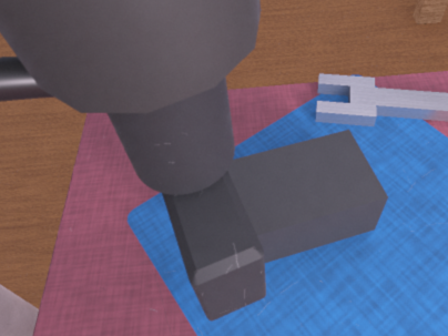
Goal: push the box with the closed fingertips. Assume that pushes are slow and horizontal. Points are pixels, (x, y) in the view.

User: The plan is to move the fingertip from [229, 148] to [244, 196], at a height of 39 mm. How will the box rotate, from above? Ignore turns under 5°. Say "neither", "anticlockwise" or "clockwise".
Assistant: anticlockwise
